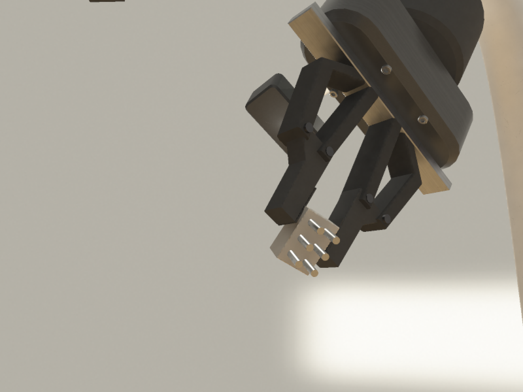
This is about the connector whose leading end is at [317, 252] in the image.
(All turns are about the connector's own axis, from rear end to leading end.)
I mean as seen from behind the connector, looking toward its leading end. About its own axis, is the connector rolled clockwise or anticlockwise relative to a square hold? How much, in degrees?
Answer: 13.7° clockwise

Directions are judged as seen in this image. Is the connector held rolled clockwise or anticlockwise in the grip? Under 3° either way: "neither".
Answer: Anticlockwise

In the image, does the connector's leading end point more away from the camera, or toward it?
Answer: Toward

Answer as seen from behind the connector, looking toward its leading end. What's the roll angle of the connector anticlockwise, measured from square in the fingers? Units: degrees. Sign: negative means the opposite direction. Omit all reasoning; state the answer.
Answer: -13.7

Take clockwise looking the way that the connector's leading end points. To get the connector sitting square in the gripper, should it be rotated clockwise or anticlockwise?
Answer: Anticlockwise
